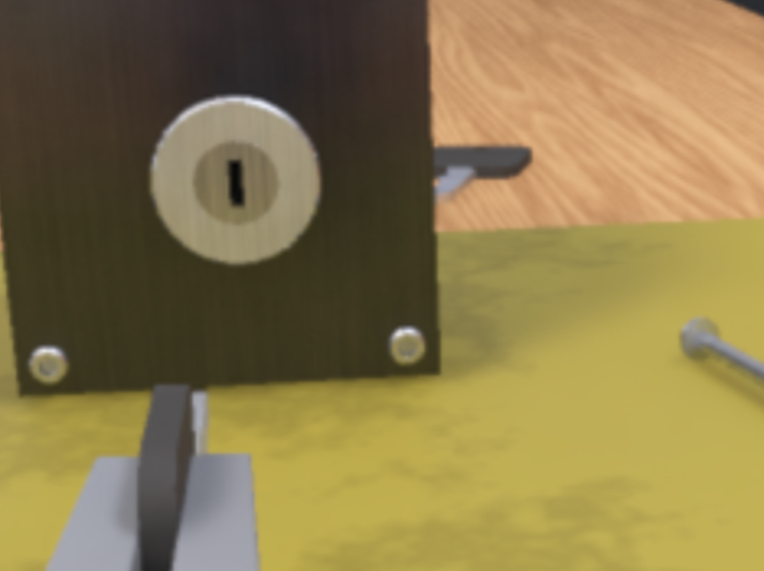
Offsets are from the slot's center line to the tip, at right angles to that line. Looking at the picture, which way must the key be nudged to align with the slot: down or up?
Up
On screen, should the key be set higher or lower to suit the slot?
higher
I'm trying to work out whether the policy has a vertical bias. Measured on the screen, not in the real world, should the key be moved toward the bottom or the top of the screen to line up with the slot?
Top
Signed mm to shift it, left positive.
-1.5 mm
